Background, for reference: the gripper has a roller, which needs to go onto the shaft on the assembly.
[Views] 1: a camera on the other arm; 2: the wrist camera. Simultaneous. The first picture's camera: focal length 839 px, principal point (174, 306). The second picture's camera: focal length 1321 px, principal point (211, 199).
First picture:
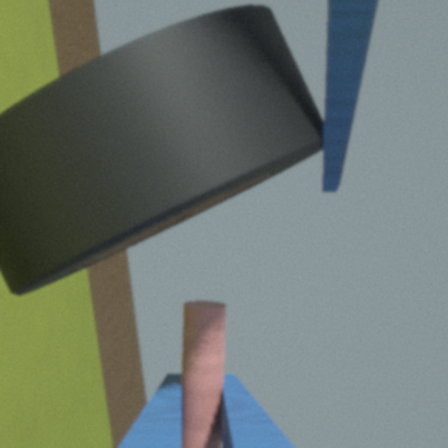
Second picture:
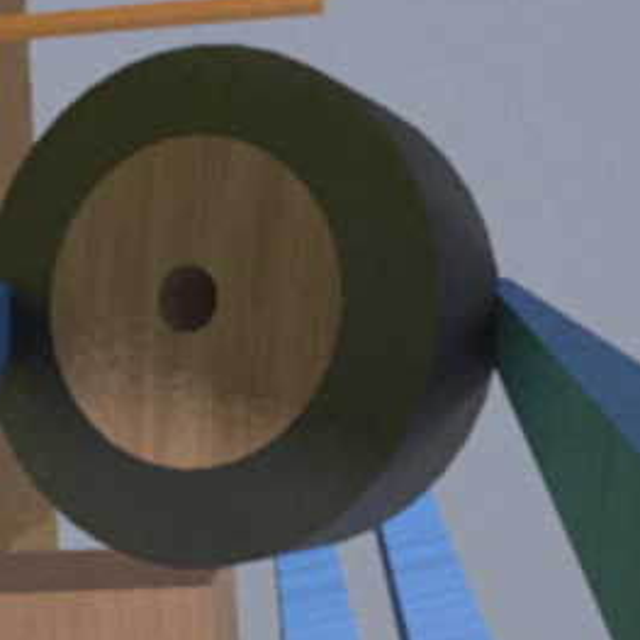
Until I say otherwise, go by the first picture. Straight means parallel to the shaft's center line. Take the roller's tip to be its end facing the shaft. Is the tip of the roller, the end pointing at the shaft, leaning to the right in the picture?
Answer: Yes

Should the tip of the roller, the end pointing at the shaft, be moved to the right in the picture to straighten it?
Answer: No

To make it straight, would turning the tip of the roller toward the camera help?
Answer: No

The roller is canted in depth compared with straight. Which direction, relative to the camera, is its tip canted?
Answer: Toward the camera

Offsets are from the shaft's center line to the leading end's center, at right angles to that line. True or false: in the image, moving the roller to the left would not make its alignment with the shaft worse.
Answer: False

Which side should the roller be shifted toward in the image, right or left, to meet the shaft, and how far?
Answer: Right, 5 mm

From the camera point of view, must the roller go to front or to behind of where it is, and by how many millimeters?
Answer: To behind, 2 mm
